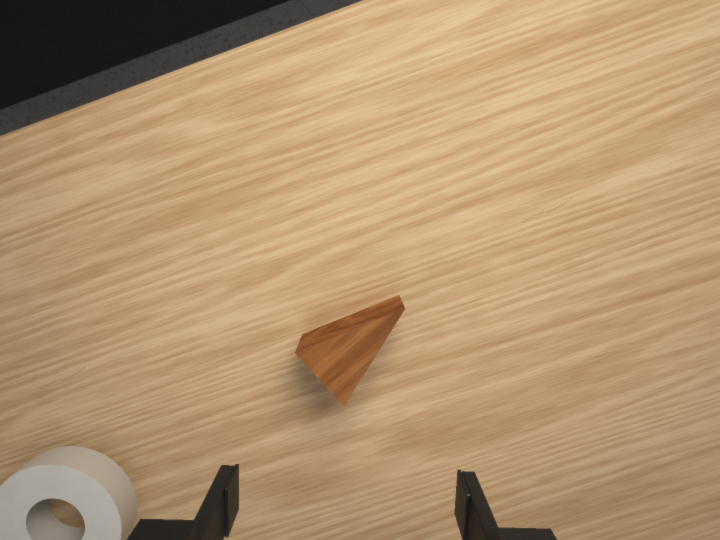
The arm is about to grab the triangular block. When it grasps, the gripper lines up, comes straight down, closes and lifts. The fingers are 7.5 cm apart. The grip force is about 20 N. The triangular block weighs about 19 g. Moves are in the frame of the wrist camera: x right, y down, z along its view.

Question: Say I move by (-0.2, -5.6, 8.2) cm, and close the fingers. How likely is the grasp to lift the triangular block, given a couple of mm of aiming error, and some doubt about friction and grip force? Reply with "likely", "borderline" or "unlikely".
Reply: likely

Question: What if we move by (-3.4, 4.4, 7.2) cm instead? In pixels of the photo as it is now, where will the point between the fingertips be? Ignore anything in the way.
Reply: (284, 511)

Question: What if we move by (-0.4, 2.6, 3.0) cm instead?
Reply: (340, 518)

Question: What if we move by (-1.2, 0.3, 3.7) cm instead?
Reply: (320, 456)
